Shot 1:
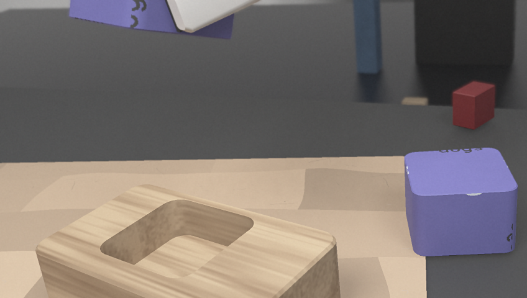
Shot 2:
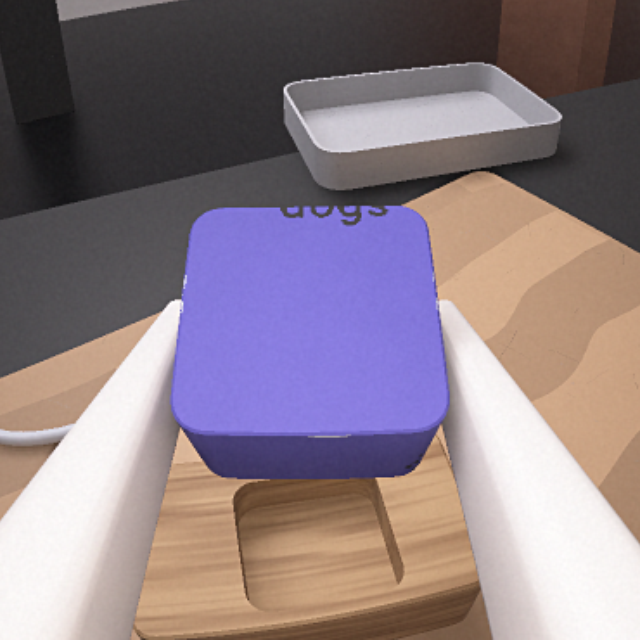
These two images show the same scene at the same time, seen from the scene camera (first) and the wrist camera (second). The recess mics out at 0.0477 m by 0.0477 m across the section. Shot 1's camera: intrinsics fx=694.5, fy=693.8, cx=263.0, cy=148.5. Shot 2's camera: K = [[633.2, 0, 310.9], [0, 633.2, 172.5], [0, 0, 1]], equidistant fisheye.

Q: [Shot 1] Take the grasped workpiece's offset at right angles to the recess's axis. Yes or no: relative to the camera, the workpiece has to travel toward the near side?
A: Yes

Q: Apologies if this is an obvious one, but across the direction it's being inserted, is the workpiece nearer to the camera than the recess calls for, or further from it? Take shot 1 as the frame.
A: further

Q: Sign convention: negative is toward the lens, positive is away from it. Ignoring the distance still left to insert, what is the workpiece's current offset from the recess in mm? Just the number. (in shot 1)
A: 3

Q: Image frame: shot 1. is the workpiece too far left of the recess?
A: no

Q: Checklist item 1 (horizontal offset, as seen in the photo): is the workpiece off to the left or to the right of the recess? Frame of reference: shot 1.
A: Right

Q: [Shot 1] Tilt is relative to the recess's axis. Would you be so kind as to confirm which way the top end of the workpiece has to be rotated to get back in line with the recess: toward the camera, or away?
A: Toward

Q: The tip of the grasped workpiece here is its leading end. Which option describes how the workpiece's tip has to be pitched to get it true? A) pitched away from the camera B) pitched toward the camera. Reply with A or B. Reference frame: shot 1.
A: A

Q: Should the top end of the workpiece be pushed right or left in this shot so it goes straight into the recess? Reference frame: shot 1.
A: Left.
